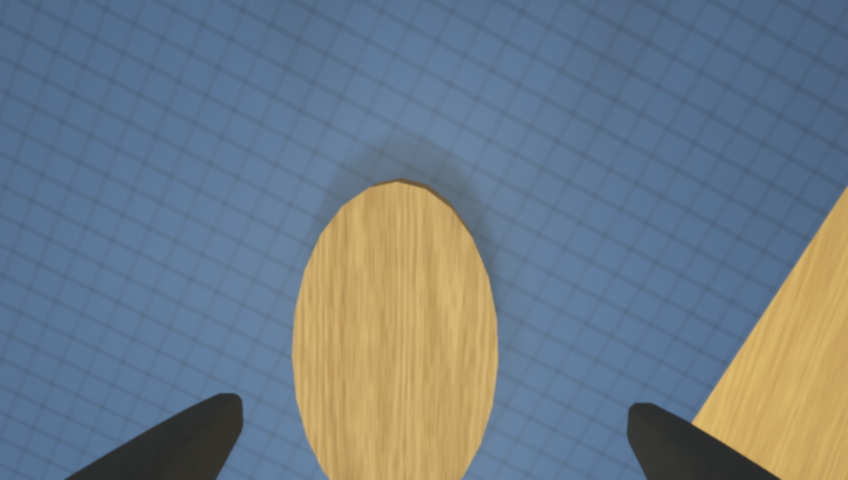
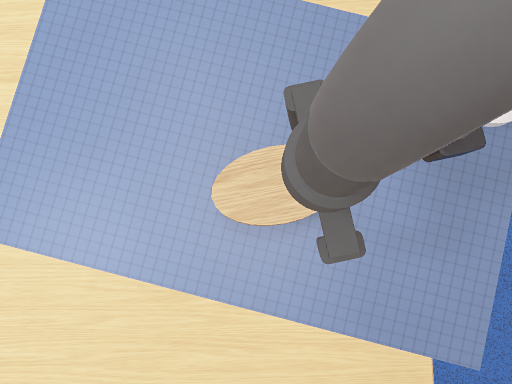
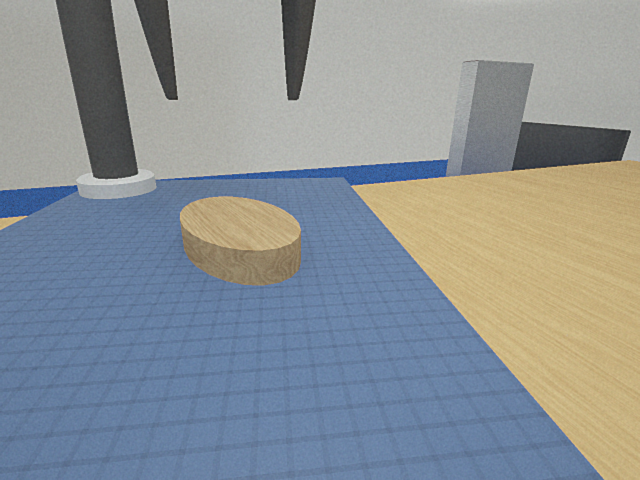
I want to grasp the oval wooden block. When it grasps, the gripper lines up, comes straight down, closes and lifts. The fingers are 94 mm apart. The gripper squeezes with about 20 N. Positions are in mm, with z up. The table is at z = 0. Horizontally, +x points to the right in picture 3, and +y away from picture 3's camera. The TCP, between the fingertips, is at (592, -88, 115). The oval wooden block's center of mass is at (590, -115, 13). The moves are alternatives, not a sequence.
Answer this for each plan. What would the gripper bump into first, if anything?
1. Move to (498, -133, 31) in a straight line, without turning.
Nothing
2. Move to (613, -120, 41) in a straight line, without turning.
Nothing
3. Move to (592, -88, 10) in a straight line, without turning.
The oval wooden block
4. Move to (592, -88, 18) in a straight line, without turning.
The oval wooden block
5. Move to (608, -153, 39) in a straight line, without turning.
Nothing
